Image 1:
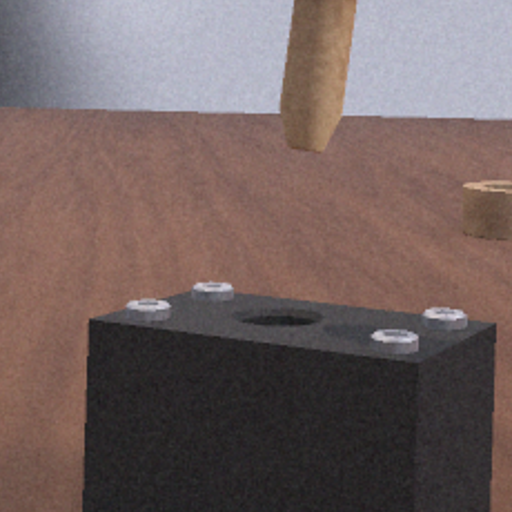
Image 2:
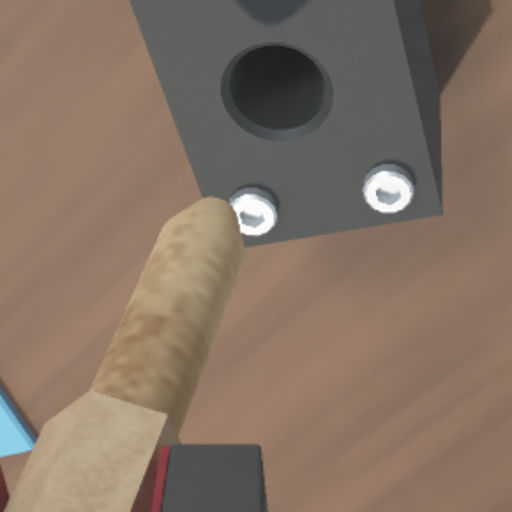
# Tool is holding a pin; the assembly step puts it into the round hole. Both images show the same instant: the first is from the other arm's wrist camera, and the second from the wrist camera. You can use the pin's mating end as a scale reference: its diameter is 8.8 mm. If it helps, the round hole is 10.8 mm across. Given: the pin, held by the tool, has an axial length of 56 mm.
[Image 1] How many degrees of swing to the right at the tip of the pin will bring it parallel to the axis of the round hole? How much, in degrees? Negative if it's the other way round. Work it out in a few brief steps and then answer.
Tip at [305, 150]
20 mm back along its center line: [324, 8]
If it were straight, that would be at [309, 5]
The difference has a component of 15.0 px to the right
At about 7.19 px/mm, that's 15.0 / 7.19 = 2.1 mm
Its back end leans asin(2.1 / 20) = 6° that way, so its tip points to the left
So: 6
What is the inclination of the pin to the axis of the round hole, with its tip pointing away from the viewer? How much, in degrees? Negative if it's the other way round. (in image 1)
-7
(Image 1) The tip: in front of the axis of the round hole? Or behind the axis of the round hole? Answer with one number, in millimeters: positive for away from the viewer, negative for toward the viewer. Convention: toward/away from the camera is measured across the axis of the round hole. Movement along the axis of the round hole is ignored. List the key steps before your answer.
Image 1: tip at [305, 150], round hole at [278, 316]
Image 2: tip at [215, 216], round hole at [277, 93]
Let g be the gap along the axis, d the offset away from image 1's camera, and s the offset to the right in image 1
s ≈ 2.8 mm
In image 1 it looks 22.7 mm out along the axis: 0.98 g + 0.19 d = 22.7
In image 2 it looks -4.9 mm across the axis (right is positive): -0.67 d - 0.75 s = -4.9
Solving: g = 22.4 mm, d = 4.2 mm
So: 4.2
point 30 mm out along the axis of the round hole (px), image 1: [286, 94]
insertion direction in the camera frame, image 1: [-0.03, 1.00, 0.00]
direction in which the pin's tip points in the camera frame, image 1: [-0.13, 0.98, -0.13]
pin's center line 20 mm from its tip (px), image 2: [163, 343]
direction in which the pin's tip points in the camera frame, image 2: [0.16, -0.74, 0.66]
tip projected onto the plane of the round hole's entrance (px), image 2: [232, 96]
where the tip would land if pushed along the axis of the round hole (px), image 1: [299, 311]
